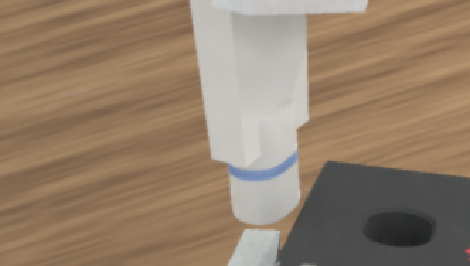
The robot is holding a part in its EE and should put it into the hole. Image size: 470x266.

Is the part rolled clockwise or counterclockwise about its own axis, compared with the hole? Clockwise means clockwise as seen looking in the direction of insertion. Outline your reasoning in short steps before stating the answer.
Across its tip, its midline runs from (243, 200) to (290, 212)
Matched to the hole, that would run from (239, 205) to (294, 208)
So it's rolled about 20° clockwise
Answer: Clockwise

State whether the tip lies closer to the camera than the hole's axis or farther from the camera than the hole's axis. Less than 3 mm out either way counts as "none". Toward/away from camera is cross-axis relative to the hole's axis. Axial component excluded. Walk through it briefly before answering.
Tip at (266, 206), hole at (398, 226)
Gap along the axis ≈ 0.6 mm
Pushed straight in, it lands at (266, 212)
Its miss has a component of 4.7 px farther from the camera
Scale that way ≈ 5.11 px/mm
Offset = 4.7 / 5.11 = 0.9 mm
Answer: none

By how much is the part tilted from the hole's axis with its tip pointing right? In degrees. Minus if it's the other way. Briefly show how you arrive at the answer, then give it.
Tip at (266, 206)
10 mm back along its center line: (258, 94)
If it were straight, that would be at (271, 90)
The difference has a component of 11.9 px left
At about 12.86 px/mm, that's 11.9 / 12.86 = 0.9 mm
Its rear end leans asin(0.9 / 10) = 5° that way, so its tip points right
Answer: +5

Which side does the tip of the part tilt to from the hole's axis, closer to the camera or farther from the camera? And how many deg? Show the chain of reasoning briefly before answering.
If it were straight, the part would be seen about 66° from end-on
It's seen about 60° from end-on
Its rear end leans 66 - 60 = 6° closer to the camera, so its tip points farther from the camera
Answer: Farther, 6 deg

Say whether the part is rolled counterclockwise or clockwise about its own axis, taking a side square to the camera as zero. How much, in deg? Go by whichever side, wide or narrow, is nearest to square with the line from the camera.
Clockwise, 35 deg

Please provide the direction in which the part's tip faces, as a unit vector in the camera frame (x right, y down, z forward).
[0.03, 0.87, 0.49]
